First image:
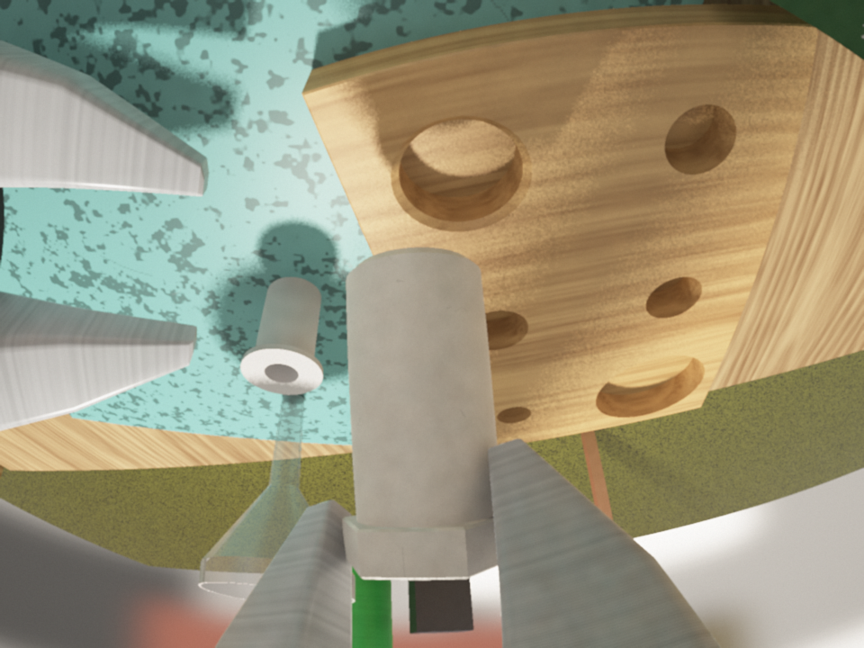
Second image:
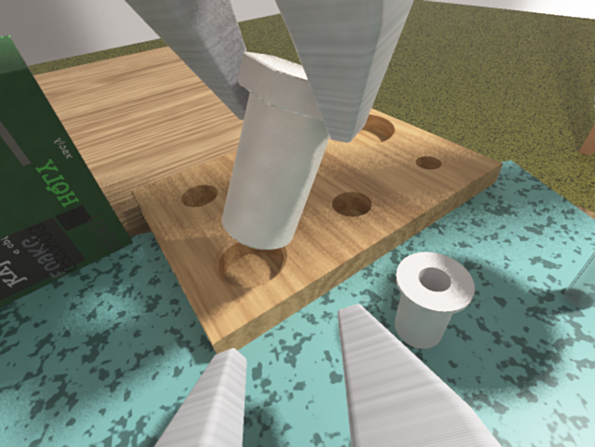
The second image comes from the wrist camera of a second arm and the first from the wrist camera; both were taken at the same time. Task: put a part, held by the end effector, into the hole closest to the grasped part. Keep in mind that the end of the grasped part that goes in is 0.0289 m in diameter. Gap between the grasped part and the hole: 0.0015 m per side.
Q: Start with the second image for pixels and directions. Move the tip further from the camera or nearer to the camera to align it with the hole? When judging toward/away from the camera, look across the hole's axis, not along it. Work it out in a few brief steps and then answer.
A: The second image: tip at [257, 229], hole at [250, 258]
The first image: tip at [413, 270], hole at [462, 178]
Let g be the gap along the axis, d the offset away from the second image's camera, and s the offset to the right in the second image
s ≈ 5.8 mm
In the second image it looks 10.1 mm out along the axis: 0.69 g + 0.73 d - 0.02 s = 10.1
In the first image it looks -13.5 mm across the axis (right is positive): 0.96 d - 0.28 s = -13.5
Solving: g = 27.9 mm, d = -12.4 mm
Answer: further
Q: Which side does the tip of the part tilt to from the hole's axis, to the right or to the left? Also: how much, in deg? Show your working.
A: Tip at [257, 229]
50 mm back along its center line: [294, 105]
If it were straight, that would be at [230, 107]
The difference has a component of 64.5 px to the right
At about 3.21 px/mm, that's 64.5 / 3.21 = 20.1 mm
Its rear end leans asin(20.1 / 50) = 24° that way, so its tip points to the left
Answer: 24° left
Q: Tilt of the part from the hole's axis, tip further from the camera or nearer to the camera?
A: nearer
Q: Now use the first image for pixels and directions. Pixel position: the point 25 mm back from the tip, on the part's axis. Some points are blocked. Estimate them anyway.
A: [420, 386]
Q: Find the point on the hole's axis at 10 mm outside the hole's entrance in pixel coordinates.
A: [466, 202]
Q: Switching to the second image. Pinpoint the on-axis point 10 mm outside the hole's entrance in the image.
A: [246, 243]
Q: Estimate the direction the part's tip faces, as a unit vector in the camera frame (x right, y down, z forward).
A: [-0.31, 0.81, 0.50]
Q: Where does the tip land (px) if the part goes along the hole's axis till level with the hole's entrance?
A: [267, 274]
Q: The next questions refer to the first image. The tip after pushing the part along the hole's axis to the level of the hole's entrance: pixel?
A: [411, 193]
